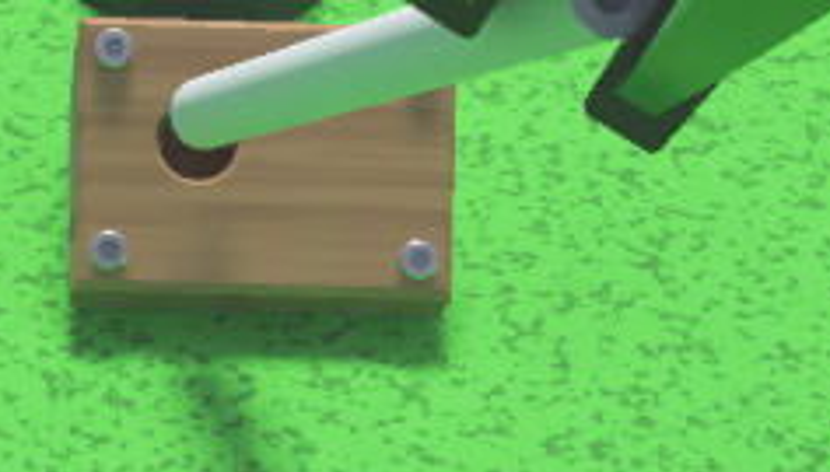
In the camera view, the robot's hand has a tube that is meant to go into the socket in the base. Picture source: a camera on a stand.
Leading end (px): (203, 113)
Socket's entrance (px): (198, 140)
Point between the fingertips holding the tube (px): (555, 27)
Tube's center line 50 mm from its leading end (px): (324, 77)
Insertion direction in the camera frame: [-0.01, 0.04, 1.00]
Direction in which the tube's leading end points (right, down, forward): [-0.27, -0.12, 0.96]
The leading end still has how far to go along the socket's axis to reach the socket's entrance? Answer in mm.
Hard to tell from nearly end-on: roughly 0 to 25 mm. A side view would help.
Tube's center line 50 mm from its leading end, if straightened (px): (229, 15)
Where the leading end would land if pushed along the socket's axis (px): (200, 123)
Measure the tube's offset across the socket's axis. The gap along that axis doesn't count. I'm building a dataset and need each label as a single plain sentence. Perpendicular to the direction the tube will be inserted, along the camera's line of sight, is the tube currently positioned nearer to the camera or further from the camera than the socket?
It is positioned further from the camera.
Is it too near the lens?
No
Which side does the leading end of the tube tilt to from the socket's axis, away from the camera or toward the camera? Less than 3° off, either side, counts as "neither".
Away
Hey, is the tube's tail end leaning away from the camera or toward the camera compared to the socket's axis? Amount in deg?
Toward, 5°
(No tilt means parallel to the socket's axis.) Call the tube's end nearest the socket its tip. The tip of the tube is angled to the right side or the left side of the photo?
It is angled to the left side.
